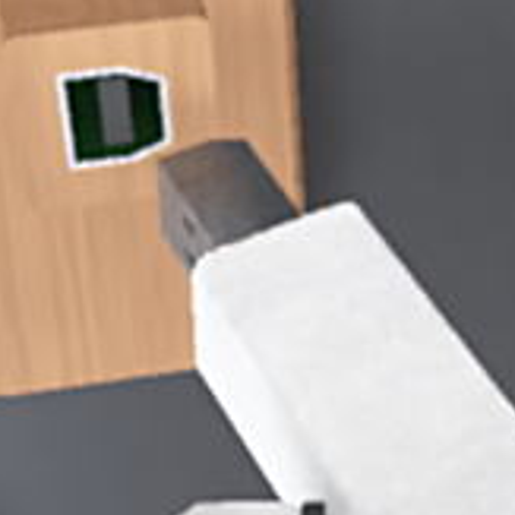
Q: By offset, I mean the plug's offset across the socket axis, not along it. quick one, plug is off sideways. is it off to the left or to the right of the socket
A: to the right

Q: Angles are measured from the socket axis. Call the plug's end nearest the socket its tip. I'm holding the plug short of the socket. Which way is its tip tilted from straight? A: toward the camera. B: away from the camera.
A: A

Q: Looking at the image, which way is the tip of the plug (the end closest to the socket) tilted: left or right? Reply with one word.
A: left

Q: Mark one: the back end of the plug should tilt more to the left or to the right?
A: left

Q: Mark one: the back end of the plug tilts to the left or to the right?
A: right
